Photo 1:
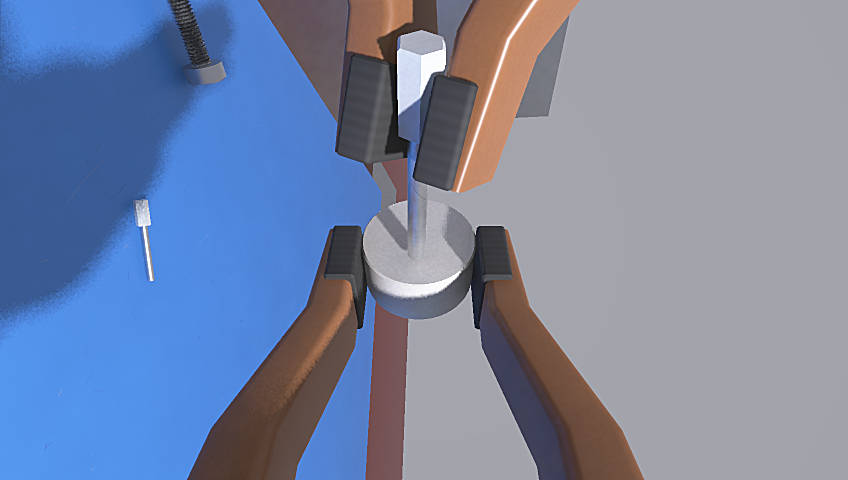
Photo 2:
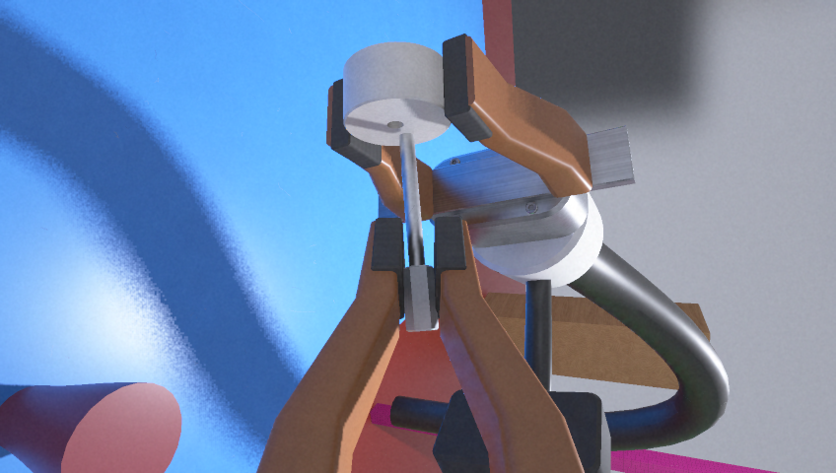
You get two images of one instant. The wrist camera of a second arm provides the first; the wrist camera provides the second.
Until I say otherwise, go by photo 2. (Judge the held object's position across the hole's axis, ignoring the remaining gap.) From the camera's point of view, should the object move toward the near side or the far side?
Toward the near side.
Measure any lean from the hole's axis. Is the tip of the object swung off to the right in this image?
No.
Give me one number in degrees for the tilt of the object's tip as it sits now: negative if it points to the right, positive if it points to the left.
+2°
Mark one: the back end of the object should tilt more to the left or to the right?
left
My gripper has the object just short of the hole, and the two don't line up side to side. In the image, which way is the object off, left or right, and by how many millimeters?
Right, 3.1 mm
